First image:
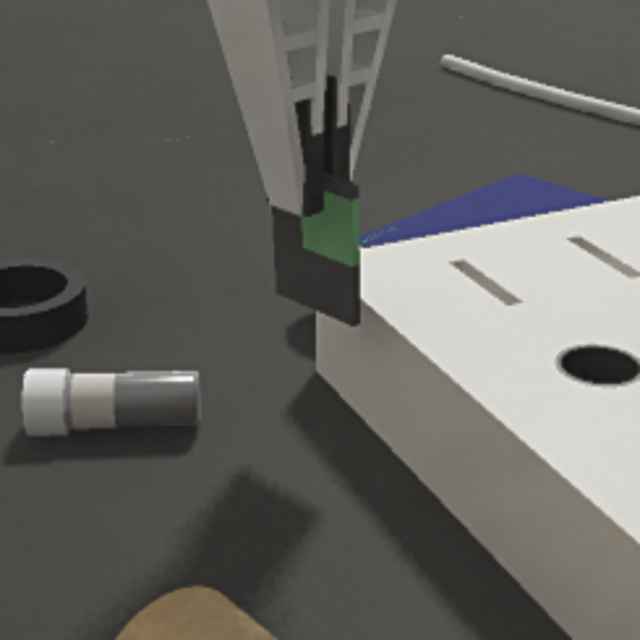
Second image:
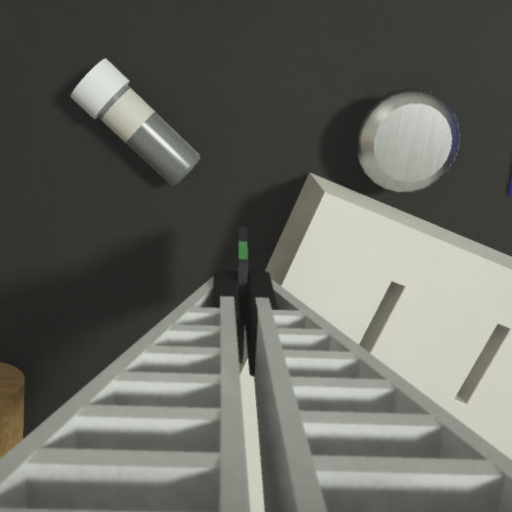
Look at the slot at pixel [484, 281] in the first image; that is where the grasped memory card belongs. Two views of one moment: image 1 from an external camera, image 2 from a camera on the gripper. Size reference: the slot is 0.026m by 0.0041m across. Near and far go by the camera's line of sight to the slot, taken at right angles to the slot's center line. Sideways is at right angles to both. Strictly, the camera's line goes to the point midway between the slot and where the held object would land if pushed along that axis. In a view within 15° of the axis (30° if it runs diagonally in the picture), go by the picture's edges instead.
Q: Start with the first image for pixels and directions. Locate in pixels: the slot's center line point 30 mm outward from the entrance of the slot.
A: [492, 158]
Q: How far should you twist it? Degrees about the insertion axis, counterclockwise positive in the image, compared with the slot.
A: -20
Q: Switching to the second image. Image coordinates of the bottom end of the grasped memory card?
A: [240, 269]
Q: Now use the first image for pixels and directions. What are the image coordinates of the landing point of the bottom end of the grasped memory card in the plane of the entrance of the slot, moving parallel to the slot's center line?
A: [317, 315]
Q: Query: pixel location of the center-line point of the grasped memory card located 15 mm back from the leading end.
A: [315, 246]
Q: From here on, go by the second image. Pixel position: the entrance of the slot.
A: [377, 324]
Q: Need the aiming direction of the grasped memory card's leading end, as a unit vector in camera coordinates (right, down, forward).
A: [0.01, -0.28, 0.96]
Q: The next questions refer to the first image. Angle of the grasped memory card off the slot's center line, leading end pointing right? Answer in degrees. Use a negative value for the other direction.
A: 1
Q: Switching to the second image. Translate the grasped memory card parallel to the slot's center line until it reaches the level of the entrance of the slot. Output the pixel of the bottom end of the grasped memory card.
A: [240, 268]
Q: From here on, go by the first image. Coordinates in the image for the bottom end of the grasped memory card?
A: [317, 308]
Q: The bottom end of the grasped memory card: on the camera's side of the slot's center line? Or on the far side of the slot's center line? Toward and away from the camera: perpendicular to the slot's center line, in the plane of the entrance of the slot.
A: Camera's side
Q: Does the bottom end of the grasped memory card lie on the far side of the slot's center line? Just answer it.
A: No
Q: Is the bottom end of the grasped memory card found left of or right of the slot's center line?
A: Left
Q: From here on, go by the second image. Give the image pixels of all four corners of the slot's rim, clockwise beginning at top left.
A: [391, 281], [404, 286], [363, 365], [351, 360]
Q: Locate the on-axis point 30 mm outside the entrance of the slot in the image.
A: [407, 375]
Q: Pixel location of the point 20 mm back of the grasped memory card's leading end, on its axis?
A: [240, 295]
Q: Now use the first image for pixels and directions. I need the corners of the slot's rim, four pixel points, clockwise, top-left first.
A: [448, 262], [463, 259], [523, 302], [507, 305]
